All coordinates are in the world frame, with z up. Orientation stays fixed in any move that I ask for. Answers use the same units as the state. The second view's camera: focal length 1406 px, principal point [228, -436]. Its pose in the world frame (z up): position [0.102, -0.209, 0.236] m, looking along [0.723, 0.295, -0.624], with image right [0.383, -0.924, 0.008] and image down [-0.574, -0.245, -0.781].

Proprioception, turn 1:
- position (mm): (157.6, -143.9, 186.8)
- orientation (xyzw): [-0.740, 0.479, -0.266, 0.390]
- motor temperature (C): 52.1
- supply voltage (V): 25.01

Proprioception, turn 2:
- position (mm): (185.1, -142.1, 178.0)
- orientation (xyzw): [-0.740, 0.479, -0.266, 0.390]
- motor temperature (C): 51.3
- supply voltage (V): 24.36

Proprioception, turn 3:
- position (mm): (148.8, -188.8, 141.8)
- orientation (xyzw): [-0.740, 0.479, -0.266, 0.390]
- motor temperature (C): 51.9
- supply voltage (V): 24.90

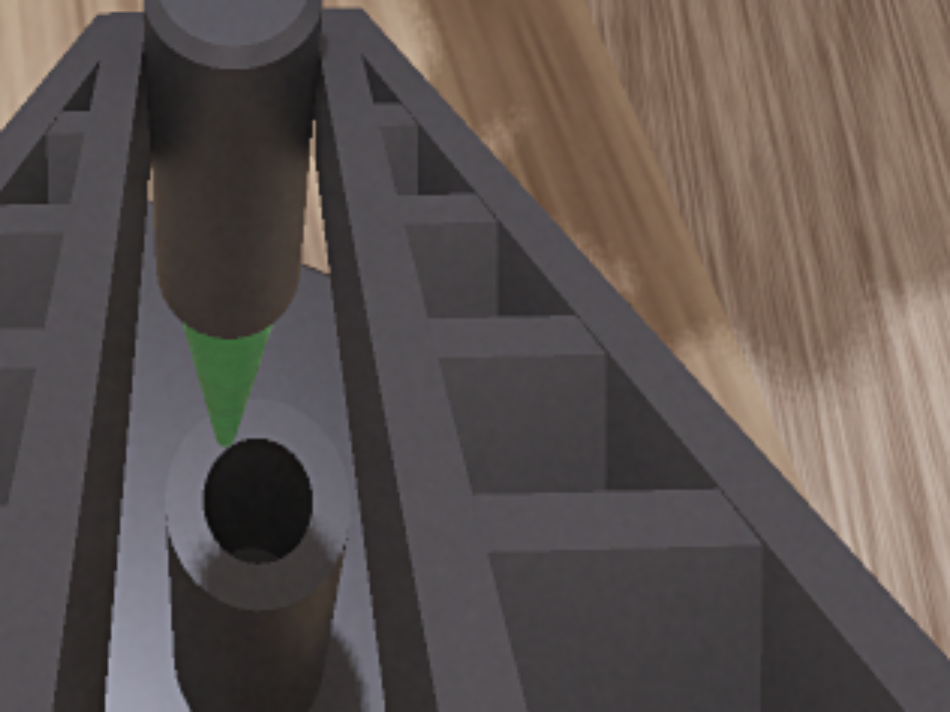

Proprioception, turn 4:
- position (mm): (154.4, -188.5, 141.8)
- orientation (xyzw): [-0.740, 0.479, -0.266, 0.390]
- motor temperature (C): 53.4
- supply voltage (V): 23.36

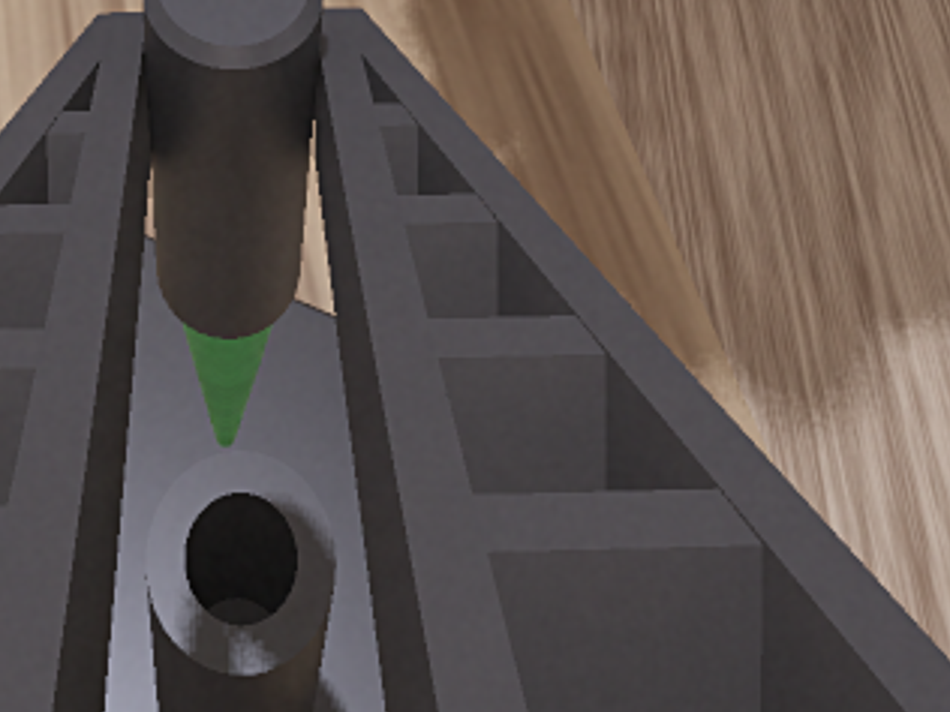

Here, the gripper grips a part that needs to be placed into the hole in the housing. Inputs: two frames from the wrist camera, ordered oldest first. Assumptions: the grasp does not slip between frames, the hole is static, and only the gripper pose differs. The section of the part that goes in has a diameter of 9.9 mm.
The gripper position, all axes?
(154.4, -188.5, 141.8)
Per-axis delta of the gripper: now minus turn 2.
(-30.7, -46.4, -36.2)
